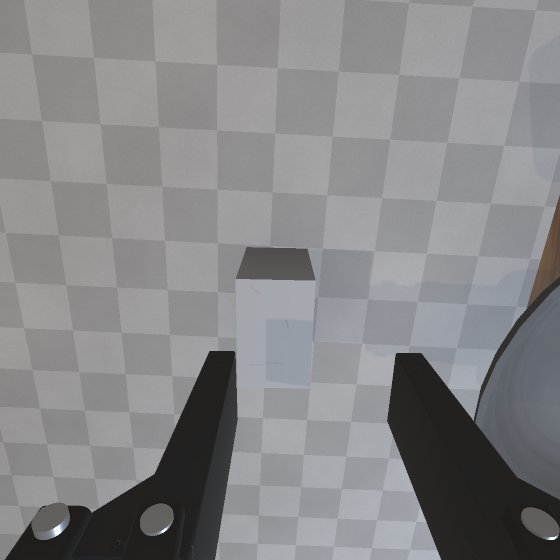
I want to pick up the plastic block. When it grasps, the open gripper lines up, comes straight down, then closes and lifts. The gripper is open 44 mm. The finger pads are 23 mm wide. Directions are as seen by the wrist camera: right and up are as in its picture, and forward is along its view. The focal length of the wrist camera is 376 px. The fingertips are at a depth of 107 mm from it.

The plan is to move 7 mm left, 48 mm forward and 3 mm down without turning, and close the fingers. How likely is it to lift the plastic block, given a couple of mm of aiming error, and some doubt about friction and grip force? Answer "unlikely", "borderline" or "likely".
likely

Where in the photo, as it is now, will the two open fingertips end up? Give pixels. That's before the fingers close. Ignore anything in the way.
[232, 361] and [339, 363]

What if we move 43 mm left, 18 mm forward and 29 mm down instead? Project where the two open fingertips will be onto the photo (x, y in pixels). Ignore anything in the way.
[112, 457] and [244, 458]

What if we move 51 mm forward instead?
[250, 352] and [355, 353]

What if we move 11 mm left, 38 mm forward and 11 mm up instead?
[219, 330] and [333, 331]

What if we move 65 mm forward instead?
[252, 346] and [349, 347]

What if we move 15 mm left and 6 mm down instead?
[183, 406] and [338, 408]

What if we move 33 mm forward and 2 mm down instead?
[246, 368] and [364, 369]
